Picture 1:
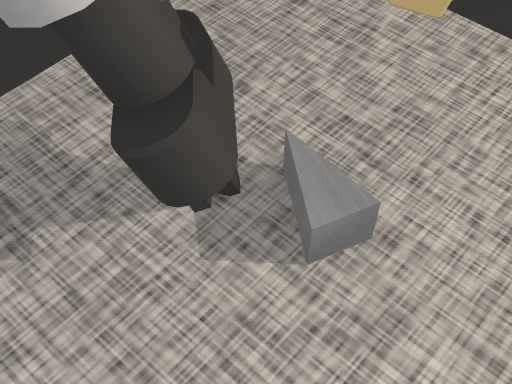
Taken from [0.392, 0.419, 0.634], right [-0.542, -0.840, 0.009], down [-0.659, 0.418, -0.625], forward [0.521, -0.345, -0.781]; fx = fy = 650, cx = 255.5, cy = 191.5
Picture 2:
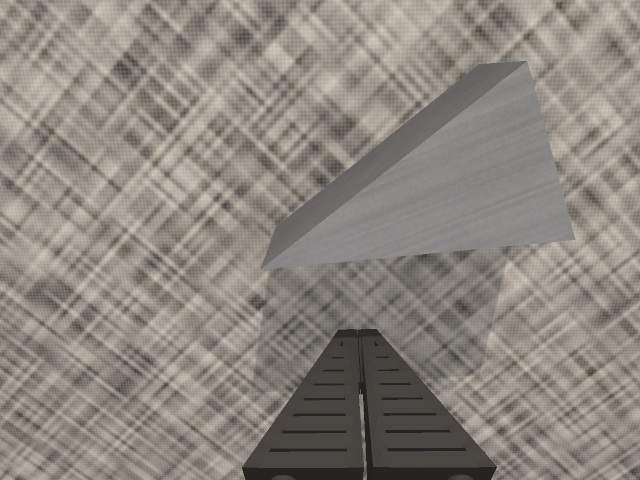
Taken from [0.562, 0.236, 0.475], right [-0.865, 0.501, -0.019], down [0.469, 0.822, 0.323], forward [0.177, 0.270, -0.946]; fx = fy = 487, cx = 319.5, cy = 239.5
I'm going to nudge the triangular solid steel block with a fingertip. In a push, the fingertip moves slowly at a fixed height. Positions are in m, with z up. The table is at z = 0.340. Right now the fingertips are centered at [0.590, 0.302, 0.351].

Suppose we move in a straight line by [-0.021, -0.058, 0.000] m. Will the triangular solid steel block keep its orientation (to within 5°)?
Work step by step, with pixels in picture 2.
The push goes from [357, 335] to [319, 120].
In picture 2, it goes mostly up.
The center of mass is at [434, 180]. Projected to the push's height, it's at [429, 175].
The push's line passes left of the center of mass.
Pushing up, left of the center of mass, turns it clockwise.
Answer: No
